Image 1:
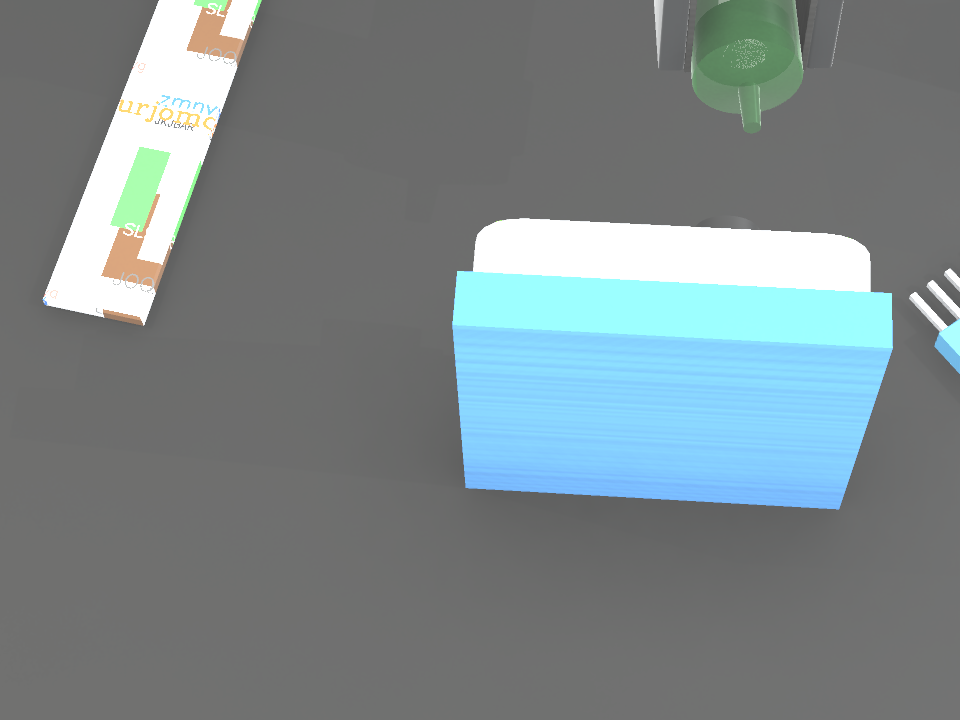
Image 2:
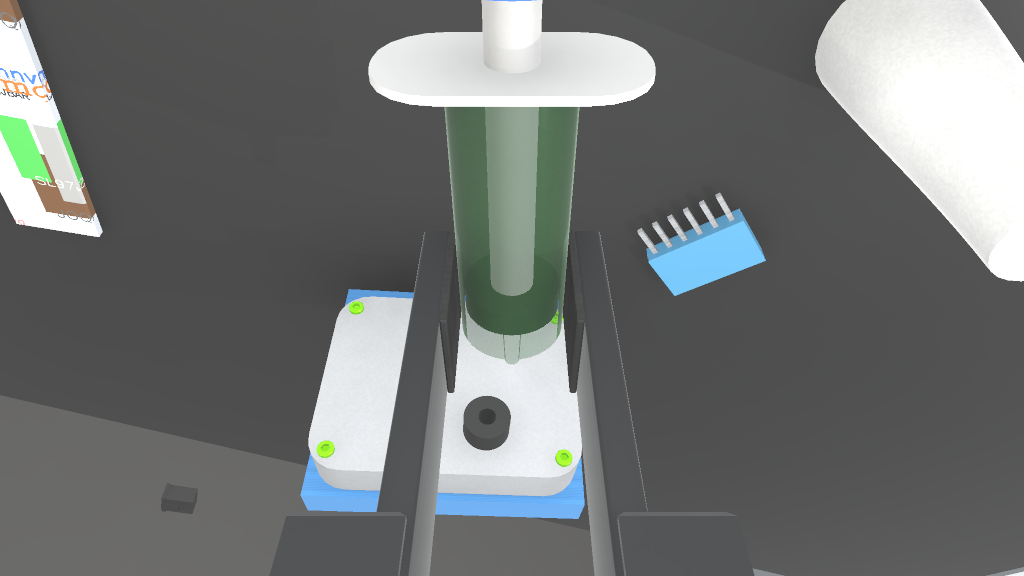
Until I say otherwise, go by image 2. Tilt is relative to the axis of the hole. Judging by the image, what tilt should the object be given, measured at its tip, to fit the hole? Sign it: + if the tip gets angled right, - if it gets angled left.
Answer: -5°
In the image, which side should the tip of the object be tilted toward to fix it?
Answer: Left
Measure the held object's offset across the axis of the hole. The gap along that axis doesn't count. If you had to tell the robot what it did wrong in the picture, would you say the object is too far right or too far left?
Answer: I'd say it's too far right.
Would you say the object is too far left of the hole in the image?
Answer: No
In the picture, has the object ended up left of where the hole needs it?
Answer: No
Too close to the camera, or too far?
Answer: Too far.
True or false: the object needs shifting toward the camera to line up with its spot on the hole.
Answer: True
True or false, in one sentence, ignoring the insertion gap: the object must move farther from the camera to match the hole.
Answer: False, it must not move farther from the camera.
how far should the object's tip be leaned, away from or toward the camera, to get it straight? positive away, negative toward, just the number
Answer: +6°
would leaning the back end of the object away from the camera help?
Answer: no
